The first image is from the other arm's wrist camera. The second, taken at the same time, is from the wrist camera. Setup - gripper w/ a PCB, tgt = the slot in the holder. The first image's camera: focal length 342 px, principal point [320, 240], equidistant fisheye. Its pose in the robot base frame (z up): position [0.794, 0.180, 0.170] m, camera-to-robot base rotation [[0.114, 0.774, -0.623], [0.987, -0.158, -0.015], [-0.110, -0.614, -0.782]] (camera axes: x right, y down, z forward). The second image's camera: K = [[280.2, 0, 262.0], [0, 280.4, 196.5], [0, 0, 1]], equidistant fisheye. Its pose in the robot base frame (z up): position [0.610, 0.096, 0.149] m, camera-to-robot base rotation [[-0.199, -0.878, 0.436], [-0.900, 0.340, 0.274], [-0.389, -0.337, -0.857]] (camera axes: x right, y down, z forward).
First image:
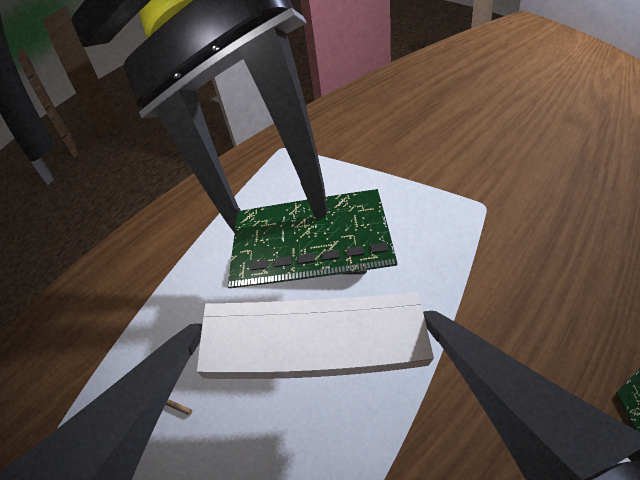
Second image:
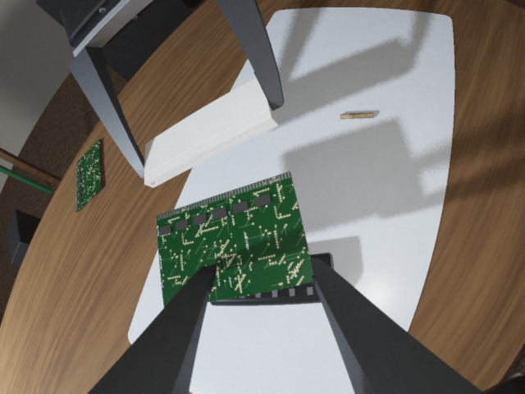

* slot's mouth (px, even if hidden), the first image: [312, 304]
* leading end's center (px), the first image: [310, 277]
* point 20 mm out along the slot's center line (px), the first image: [310, 271]
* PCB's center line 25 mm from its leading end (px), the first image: [308, 243]
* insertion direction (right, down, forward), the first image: [0.06, 0.75, -0.66]
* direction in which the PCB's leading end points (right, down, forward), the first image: [0.06, 0.75, -0.66]
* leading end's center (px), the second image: [216, 195]
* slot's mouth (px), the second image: [202, 157]
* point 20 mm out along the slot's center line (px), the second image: [205, 185]
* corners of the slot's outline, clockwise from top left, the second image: [151, 183], [266, 124], [268, 126], [154, 184]
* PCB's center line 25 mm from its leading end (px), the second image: [221, 233]
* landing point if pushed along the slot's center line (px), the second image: [212, 163]
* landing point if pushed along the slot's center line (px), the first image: [312, 315]
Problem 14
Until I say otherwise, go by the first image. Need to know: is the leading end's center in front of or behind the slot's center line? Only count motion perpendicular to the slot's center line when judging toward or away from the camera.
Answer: behind
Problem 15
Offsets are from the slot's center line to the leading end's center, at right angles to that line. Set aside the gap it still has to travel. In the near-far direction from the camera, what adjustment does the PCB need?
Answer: Move it nearer the camera.
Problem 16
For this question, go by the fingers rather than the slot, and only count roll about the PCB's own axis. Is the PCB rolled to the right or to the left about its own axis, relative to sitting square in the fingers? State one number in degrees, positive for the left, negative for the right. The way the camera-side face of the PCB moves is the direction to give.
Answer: -20
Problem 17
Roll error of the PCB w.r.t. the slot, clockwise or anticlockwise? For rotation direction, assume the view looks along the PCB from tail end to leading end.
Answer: clockwise
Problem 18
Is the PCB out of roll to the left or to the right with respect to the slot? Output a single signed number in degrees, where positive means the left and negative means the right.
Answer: +8
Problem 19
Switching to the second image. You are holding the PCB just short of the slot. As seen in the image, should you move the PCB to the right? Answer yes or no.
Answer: No
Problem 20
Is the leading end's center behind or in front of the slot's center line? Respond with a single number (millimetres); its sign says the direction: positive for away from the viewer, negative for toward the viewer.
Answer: +9
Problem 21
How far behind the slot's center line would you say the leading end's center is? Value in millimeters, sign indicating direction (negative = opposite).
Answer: +9
